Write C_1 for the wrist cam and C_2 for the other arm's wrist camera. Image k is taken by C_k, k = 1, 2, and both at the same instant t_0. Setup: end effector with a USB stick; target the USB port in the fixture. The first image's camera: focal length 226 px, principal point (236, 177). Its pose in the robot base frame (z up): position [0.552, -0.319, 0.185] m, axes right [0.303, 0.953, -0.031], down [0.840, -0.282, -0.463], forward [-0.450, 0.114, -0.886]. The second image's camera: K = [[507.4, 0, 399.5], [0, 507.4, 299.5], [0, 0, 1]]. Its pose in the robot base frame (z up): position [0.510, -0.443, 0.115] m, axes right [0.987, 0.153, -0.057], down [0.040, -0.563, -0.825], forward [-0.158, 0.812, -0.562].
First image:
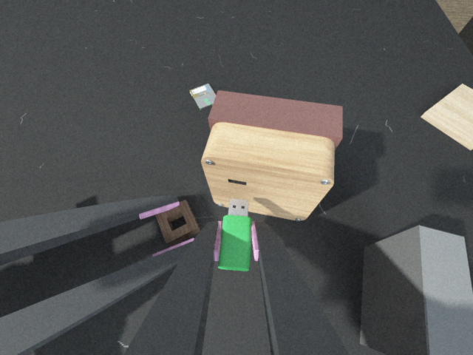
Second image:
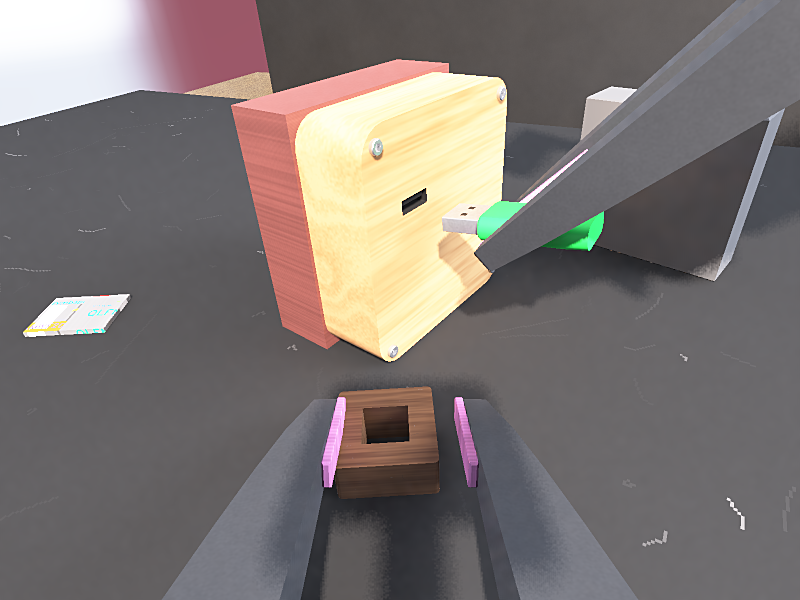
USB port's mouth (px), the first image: (237, 182)
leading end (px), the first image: (239, 200)
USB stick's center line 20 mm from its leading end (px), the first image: (236, 230)
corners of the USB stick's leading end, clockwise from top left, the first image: (229, 198), (248, 199), (248, 202), (229, 201)
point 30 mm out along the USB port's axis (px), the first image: (226, 227)
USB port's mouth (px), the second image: (414, 201)
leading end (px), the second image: (451, 217)
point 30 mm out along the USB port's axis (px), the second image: (503, 225)
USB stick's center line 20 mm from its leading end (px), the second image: (515, 222)
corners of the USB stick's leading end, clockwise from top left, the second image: (441, 217), (459, 202), (460, 217), (442, 231)
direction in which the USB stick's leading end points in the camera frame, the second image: [-0.84, -0.16, 0.51]
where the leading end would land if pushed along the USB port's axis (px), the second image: (422, 209)
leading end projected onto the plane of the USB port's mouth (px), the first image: (242, 185)

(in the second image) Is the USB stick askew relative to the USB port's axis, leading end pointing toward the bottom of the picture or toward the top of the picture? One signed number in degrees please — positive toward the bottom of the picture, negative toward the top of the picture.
9

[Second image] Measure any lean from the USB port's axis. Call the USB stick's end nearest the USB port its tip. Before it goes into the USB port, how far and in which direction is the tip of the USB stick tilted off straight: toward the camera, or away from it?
3° toward the camera

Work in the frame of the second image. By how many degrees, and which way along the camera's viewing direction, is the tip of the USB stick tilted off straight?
3° toward the camera

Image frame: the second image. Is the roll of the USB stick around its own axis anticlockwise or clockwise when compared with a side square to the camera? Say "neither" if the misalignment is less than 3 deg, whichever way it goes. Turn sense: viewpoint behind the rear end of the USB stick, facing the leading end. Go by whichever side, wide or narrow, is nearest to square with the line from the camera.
anticlockwise

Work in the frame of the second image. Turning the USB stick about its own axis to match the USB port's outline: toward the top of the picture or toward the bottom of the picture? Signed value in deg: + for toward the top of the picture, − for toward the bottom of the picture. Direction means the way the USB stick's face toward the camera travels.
-2

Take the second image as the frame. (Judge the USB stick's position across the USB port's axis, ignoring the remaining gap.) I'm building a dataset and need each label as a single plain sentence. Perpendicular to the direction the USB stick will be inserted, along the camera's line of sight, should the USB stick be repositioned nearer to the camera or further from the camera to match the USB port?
It should be repositioned nearer to the camera.

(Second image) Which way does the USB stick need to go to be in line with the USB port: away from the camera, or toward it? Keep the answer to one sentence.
It needs to go toward the camera.

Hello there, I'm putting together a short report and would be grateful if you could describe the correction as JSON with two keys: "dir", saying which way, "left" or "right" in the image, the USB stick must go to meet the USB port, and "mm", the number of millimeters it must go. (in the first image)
{"dir": "left", "mm": 3.9}

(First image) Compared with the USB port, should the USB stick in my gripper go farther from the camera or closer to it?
It should go closer to the camera.

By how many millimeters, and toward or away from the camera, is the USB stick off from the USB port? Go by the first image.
3.4 mm away from the camera.
